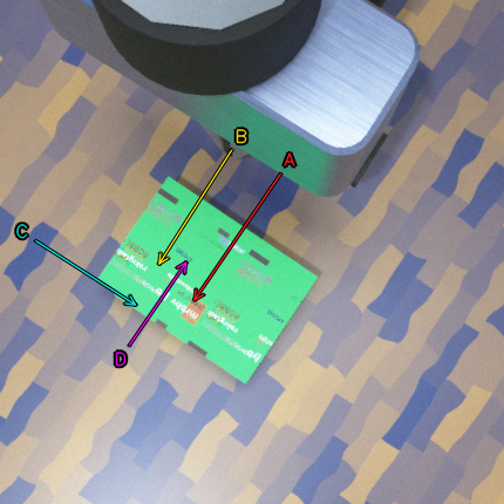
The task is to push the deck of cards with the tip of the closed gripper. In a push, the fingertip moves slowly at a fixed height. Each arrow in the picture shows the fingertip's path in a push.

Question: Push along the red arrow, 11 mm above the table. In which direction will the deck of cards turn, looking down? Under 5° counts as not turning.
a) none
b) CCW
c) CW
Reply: a
